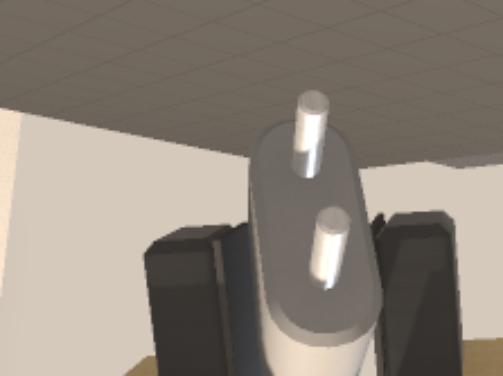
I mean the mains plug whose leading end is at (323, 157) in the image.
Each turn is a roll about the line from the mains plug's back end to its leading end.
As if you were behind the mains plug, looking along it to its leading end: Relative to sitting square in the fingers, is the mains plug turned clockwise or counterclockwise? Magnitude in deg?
10 degrees clockwise
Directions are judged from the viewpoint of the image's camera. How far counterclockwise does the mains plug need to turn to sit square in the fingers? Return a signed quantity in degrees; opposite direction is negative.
-10
